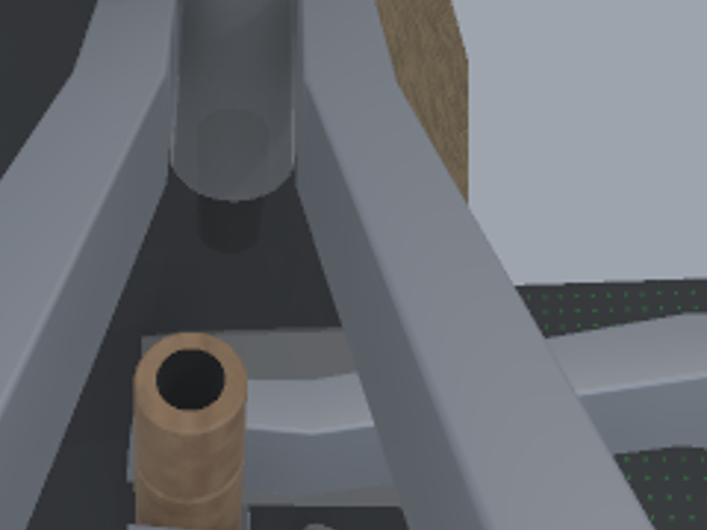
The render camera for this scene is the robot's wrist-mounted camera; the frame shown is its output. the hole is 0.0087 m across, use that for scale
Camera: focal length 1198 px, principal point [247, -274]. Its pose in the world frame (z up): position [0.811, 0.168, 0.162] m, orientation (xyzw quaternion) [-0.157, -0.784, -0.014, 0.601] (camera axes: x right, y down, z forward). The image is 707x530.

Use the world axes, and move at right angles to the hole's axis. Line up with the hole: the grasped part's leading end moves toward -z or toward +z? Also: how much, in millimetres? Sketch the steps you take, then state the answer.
Move to the right ≈ -4.2 mm, along [-0.24, 0.26, 0.94]
Move away from the viewer ≈ 0.0 mm, along [-0.96, -0.19, -0.19]
z: -4.2 × 0.94 + 0.0 × -0.19 = -3.9 mm
=> -z, 3.9 mm
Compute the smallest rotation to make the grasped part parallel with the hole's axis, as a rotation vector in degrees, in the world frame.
[0, 0, 0]
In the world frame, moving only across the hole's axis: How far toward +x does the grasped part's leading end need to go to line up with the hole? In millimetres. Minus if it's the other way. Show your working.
Move to the right ≈ -4.2 mm, along [-0.24, 0.26, 0.94]
Move away from the viewer ≈ 0.0 mm, along [-0.96, -0.19, -0.19]
x: -4.2 × -0.24 + 0.0 × -0.96 = 1.0 mm
=> +1.0
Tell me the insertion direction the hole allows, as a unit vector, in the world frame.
[-0.13, 0.95, -0.29]
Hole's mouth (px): [190, 378]
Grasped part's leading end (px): [230, 227]
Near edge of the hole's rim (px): [189, 411]
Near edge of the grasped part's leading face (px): [229, 253]
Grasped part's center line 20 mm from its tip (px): [234, 90]
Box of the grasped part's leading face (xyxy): [197, 202, 262, 253]
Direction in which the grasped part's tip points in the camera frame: [-0.03, 0.92, 0.40]
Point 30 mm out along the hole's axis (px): [194, 196]
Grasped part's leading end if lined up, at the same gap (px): [193, 226]
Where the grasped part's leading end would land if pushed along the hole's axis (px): [224, 379]
